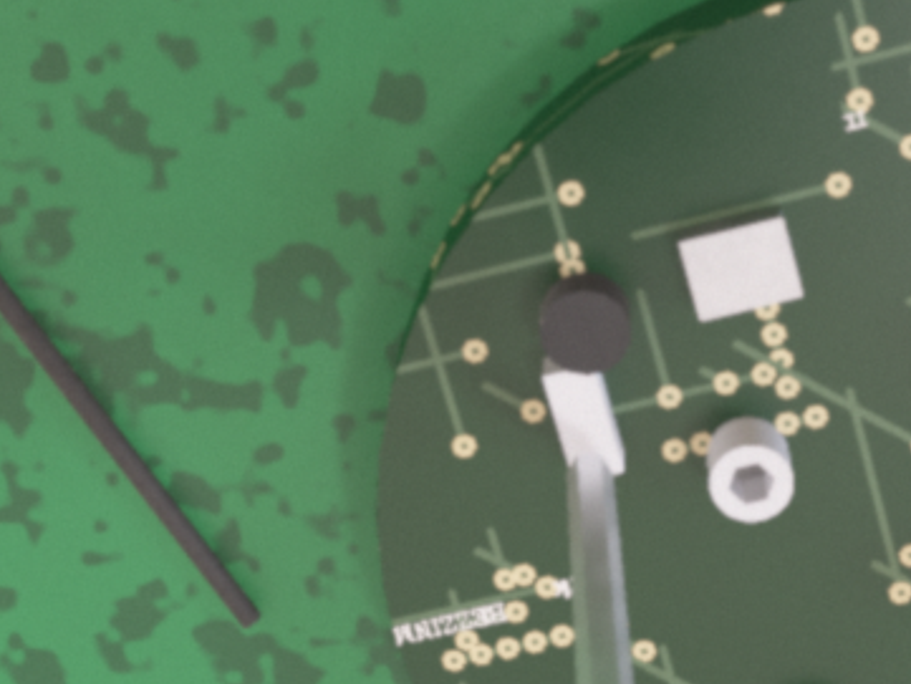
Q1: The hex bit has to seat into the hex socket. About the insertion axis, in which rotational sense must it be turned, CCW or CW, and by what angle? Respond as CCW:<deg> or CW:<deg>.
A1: CCW:13
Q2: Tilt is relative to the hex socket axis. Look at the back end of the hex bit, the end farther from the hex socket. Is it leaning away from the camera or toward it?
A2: Toward it
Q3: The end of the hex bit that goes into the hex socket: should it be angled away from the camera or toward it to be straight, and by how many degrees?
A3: Toward the camera, 3°
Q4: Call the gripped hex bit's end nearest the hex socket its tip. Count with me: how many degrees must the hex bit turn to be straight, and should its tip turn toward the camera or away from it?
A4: 3 degrees, toward the camera.
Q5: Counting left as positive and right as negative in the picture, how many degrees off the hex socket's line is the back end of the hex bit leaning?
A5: -2°
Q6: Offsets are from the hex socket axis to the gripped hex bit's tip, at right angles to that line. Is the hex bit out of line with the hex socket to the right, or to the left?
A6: left
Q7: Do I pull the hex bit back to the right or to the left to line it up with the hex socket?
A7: right
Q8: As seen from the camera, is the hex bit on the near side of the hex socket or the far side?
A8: near
